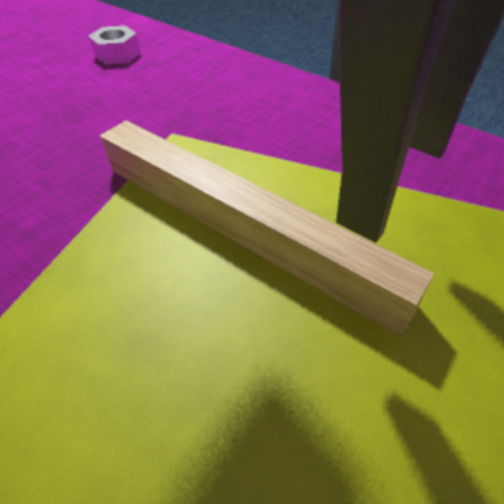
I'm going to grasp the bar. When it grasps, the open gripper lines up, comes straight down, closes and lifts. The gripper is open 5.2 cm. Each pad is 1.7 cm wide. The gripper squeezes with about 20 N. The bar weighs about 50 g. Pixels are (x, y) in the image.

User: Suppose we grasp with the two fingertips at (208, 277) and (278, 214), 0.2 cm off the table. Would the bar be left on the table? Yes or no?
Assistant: No
